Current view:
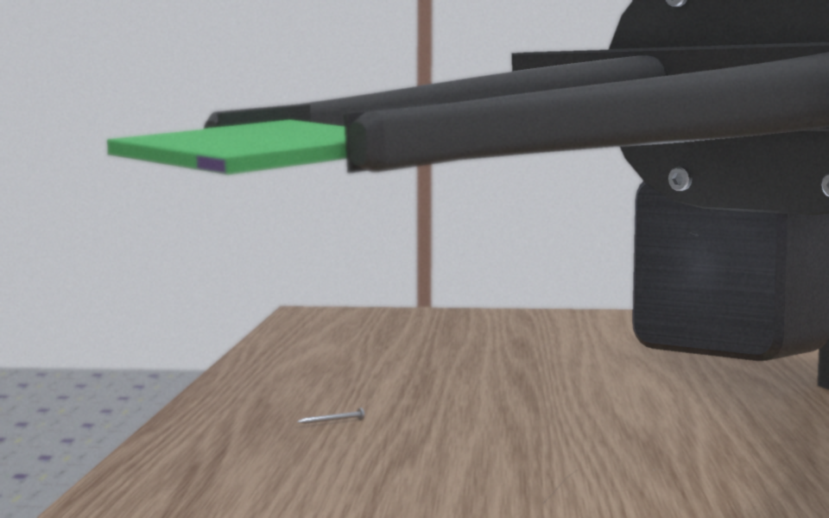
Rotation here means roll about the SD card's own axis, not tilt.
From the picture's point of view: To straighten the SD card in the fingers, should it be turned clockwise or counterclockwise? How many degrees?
Counterclockwise, 4°
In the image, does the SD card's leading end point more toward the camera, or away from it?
Toward
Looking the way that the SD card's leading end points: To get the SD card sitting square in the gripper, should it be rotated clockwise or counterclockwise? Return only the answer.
Clockwise
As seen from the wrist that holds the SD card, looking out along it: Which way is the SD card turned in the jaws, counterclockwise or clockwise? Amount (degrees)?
Counterclockwise, 4°
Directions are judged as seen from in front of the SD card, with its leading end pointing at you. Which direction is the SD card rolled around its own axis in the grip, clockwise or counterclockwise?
Clockwise
